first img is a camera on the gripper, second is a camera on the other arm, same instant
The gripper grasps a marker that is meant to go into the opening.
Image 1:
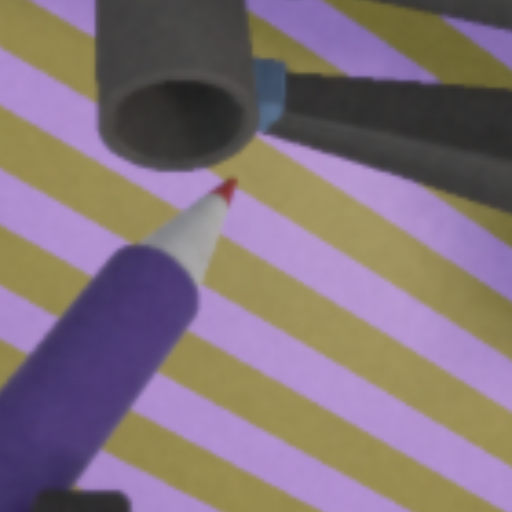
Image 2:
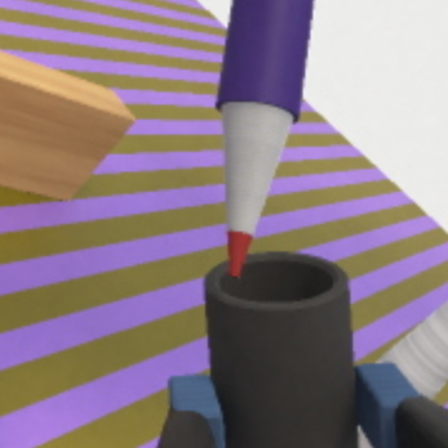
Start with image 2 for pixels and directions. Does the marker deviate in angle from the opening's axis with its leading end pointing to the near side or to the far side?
near side

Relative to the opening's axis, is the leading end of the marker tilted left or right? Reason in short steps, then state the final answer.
Leading end at (233, 276)
30 mm back along its center line: (265, 55)
If it were straight, that would be at (216, 45)
The difference has a component of 48.1 px right
At about 7.81 px/mm, that's 48.1 / 7.81 = 6.2 mm
Its back end leans asin(6.2 / 30) = 12° that way, so its leading end points left
So: left

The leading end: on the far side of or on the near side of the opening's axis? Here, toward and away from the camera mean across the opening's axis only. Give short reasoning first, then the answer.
Image 2: leading end at (233, 276), opening at (275, 277)
Image 1: leading end at (233, 180), opening at (178, 125)
Let g be the gap along the axis, d the offset away from image 2's camera, and s the offset to the right in image 2
s ≈ -5.3 mm
In image 2 it looks 0.2 mm out along the axis: 0.92 g + 0.38 d + 0.01 s = 0.2
In image 1 it looks 6.2 mm across the axis (right is positive): -0.98 d + 0.21 s = 6.2
Solving: g = 3.4 mm, d = -7.5 mm
So: near side
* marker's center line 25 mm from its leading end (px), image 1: (138, 305)
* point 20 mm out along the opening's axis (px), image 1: (185, 272)
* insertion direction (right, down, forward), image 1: [0.06, -0.85, 0.53]
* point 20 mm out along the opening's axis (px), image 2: (264, 131)
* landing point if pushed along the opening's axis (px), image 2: (235, 301)
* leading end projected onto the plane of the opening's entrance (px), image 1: (231, 157)

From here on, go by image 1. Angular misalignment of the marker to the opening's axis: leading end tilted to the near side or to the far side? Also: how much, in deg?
far side, 21 degrees

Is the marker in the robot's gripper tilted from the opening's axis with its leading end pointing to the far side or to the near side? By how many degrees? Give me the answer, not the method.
far side, 21 degrees
